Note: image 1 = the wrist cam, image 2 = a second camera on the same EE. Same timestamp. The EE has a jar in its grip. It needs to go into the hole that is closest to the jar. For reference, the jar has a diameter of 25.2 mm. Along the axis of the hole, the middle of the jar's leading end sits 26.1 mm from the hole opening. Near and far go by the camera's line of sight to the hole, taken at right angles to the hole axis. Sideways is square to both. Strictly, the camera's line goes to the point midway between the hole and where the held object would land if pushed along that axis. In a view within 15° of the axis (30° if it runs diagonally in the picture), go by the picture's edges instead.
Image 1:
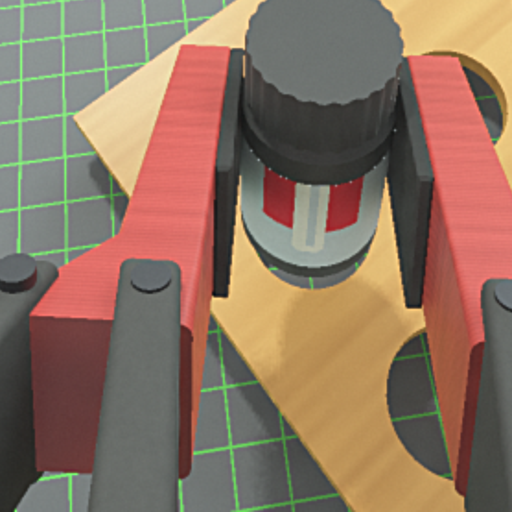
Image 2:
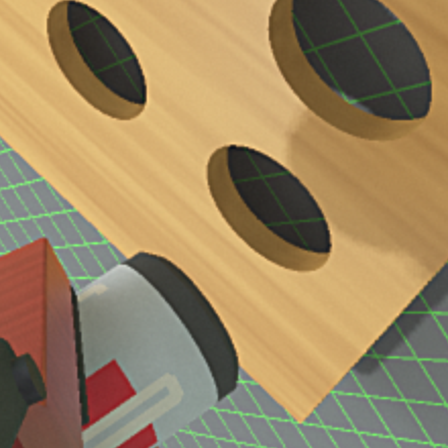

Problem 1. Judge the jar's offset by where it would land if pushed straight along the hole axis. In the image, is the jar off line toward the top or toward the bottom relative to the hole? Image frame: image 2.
Toward the bottom

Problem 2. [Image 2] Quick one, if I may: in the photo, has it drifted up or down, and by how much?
Down, 5 mm

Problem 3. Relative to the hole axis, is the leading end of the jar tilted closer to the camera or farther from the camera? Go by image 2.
closer

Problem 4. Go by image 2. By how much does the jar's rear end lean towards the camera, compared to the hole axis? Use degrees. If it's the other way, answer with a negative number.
-10

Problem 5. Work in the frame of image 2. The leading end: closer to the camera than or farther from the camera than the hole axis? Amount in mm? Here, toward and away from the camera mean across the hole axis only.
closer, 5 mm

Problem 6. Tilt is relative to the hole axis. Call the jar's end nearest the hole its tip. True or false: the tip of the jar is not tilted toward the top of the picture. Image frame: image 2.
True
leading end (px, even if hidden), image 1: (308, 215)
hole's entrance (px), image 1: (311, 222)
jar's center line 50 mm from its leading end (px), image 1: (324, 38)
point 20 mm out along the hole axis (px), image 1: (315, 190)
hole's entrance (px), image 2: (266, 209)
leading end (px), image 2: (193, 313)
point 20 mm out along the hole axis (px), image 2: (188, 278)
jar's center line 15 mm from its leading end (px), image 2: (115, 367)
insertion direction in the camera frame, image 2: [0.75, -0.52, 0.41]
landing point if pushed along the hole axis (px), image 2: (298, 218)
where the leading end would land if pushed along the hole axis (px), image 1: (304, 256)

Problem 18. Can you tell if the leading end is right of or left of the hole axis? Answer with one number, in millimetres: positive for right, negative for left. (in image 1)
-1
